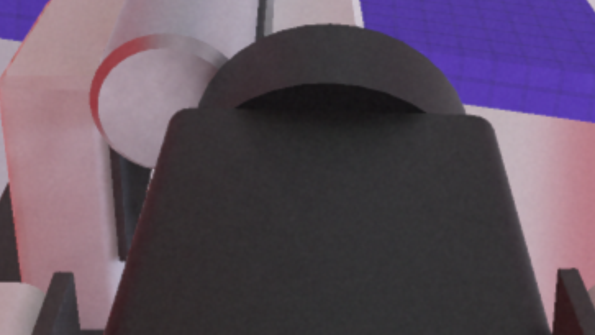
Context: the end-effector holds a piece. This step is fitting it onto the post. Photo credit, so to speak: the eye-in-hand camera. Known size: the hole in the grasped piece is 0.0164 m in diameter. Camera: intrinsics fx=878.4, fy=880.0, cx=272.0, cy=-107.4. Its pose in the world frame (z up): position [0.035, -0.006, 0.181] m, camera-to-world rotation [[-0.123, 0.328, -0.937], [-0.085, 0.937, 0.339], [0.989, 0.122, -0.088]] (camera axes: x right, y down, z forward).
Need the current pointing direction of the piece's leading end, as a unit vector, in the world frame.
[-1.00, -0.01, -0.05]
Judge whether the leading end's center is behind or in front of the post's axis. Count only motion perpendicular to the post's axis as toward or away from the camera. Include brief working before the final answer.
Leading end at (330, 144), post at (167, 110)
Gap along the axis ≈ 0.7 mm
Pushed straight on, it lands at (329, 140)
Its miss has a component of 16.8 px away from the viewer
Scale that way ≈ 9.09 px/mm
Offset = 16.8 / 9.09 = 1.8 mm
Final answer: behind
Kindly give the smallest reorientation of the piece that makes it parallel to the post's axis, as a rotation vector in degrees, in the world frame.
[0, -3, 0]
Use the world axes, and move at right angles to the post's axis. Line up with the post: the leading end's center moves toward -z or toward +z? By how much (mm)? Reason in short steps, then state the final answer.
Move to the right ≈ -15.4 mm, along [-0.10, -0.01, 0.99]
Move away from the viewer ≈ -1.9 mm, along [0.00, 1.00, 0.01]
z: -15.4 × 0.99 + -1.9 × 0.01 = -15.3 mm
Final answer: -z, 15.3 mm
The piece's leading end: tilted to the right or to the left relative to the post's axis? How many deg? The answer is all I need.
right, 3 degrees
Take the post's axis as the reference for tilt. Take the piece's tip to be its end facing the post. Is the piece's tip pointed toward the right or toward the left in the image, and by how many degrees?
Toward the right, 3°
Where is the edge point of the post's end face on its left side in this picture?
(97, 104)
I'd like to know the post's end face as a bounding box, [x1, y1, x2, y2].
[98, 49, 237, 168]
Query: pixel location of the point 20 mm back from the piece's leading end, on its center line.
(327, 314)
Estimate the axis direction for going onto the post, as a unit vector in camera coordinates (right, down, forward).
[0.02, -0.34, 0.94]
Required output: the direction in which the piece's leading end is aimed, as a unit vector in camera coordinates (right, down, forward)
[0.07, -0.34, 0.94]
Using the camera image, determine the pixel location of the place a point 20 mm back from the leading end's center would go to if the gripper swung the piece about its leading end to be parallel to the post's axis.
(341, 314)
